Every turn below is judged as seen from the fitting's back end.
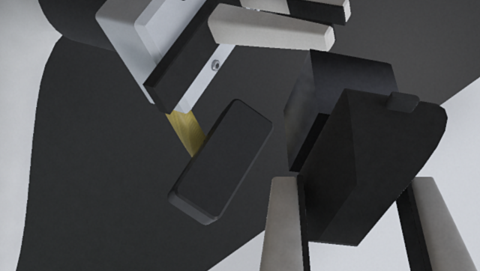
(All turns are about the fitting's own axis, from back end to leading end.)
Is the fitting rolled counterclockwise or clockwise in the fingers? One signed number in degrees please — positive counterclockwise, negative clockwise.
-14
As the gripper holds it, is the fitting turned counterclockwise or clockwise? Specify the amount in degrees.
14° clockwise
